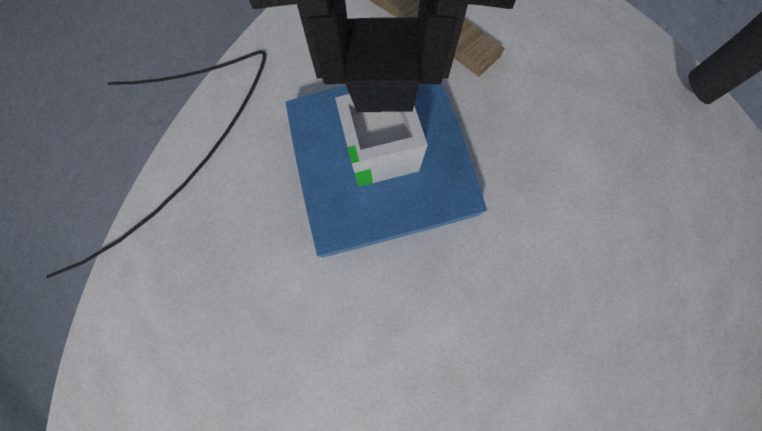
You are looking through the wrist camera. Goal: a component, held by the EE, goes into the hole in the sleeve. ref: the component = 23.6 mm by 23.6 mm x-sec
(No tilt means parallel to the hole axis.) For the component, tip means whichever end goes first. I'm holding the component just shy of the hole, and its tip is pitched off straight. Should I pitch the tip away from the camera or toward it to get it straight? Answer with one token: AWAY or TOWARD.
TOWARD
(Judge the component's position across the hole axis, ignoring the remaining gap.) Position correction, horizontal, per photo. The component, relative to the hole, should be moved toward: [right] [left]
Left
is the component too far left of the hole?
no
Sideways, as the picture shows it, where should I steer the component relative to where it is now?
Further left
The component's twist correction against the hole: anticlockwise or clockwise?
The twist correction is anticlockwise.
